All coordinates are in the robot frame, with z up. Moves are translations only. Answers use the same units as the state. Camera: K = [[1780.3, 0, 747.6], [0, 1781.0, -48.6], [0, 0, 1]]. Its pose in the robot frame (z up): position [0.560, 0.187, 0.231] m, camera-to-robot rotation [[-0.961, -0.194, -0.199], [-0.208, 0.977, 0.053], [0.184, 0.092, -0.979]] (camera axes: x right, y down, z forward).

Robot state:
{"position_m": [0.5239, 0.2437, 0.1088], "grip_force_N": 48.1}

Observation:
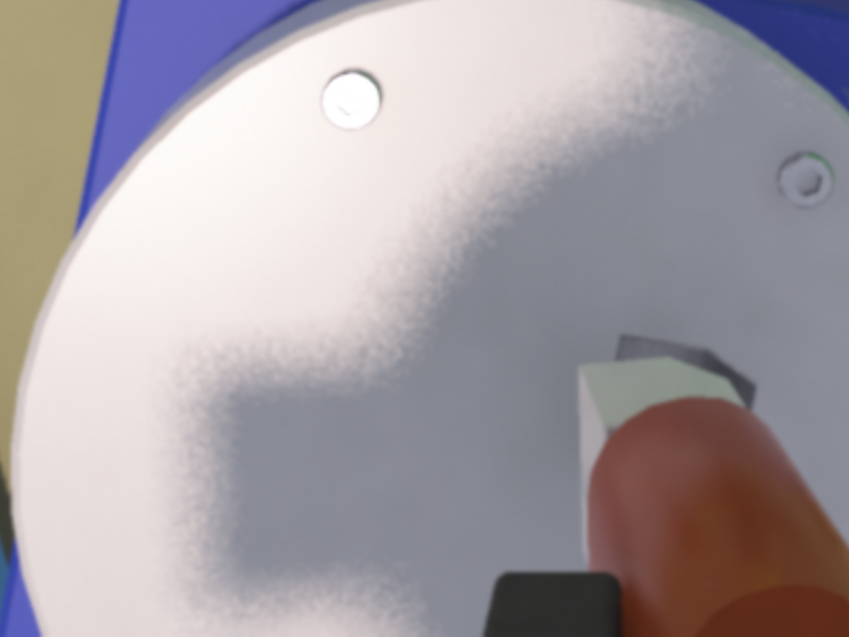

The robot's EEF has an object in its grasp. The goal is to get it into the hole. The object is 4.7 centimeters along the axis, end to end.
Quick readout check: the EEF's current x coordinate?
0.5239
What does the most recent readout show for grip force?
48.1 N
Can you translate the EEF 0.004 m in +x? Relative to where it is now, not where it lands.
[0.0040, 0.0000, 0.0000]
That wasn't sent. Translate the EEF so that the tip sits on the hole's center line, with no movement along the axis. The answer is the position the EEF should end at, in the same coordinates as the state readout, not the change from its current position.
[0.5202, 0.2455, 0.1088]
